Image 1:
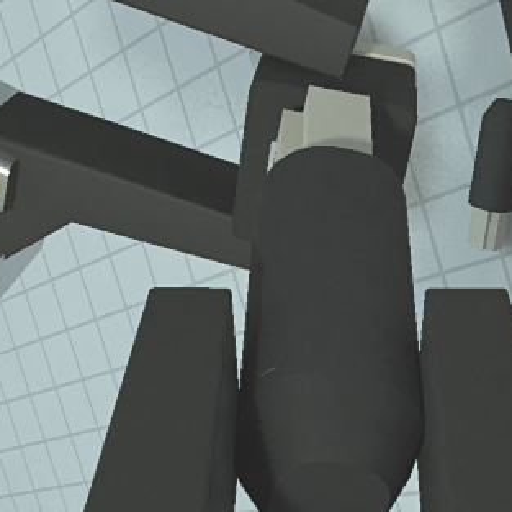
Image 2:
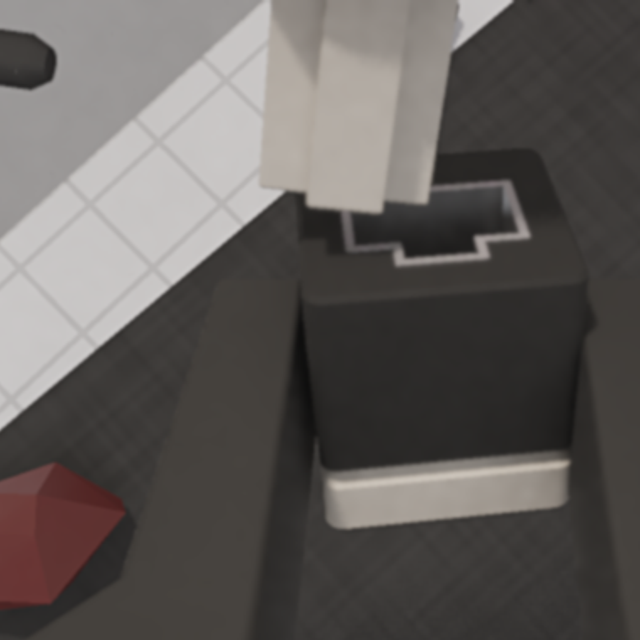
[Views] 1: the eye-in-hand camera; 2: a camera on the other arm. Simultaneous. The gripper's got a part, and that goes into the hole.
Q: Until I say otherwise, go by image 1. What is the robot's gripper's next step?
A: Swing the part's back end 5° left and 10° closer to the camera, pivoting on its tip. Roll it 2° counterclockwise, as seen from its back end. Shift the part 0.0064 m farther from the camera. Then push it straight in.
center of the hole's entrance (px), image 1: (320, 177)
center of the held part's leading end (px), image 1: (328, 136)
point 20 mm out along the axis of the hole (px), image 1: (308, 255)
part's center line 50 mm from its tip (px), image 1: (327, 480)
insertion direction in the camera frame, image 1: [0.07, -0.55, 0.83]
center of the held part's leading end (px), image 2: (341, 178)
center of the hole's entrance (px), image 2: (431, 215)
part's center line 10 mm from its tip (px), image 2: (357, 38)
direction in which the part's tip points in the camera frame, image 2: [-0.15, 0.82, 0.56]
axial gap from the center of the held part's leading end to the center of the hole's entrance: 0.0036 m
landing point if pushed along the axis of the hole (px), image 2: (345, 221)
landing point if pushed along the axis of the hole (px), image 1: (330, 125)
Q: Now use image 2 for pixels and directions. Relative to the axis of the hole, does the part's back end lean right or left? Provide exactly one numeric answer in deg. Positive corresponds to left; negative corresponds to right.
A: -10
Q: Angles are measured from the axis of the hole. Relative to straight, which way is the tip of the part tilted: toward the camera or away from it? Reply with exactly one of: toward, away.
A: toward
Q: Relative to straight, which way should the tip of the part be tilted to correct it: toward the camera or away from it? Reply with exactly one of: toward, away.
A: away
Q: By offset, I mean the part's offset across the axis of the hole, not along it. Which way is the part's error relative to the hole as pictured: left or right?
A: Left
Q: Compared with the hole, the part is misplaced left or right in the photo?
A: Left
